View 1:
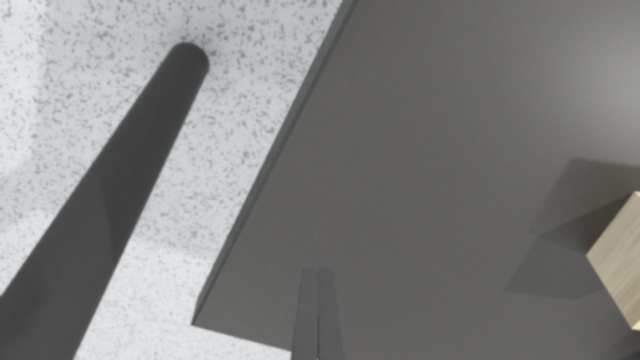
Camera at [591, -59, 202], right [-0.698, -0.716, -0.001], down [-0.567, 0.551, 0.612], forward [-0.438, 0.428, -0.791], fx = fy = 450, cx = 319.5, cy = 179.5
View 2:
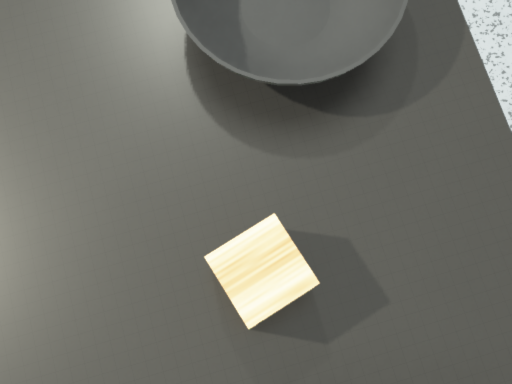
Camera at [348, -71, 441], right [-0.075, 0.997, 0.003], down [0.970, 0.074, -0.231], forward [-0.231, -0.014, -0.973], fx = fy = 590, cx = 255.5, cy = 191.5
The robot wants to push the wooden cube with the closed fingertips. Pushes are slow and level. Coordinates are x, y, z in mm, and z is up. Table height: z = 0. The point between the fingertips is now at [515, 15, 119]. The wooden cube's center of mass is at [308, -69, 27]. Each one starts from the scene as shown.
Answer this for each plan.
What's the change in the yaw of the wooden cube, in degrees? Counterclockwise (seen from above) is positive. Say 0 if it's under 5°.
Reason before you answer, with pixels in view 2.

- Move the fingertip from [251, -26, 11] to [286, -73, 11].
Center of mass: [261, 273]
Path: [323, 204] to [257, 246]
Looking along the push, its line passes 20 mm right of the center of mass.
Pushing on the right turns it counterclockwise.
Answer: 26

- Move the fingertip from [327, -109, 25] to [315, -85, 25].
Center of mass: [261, 273]
Path: [201, 297] to [237, 282]
The line of the push goes through the center of mass.
That leaves almost no lever to turn it.
Answer: 0
